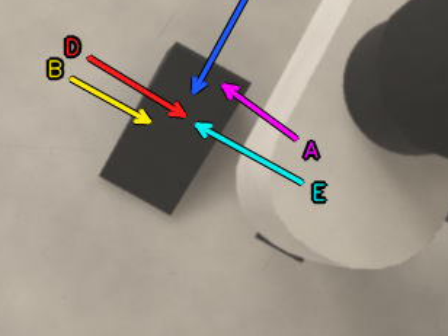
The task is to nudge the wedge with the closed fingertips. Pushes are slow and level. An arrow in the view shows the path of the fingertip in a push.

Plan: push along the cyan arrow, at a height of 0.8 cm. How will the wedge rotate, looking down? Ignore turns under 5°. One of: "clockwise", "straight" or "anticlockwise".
straight
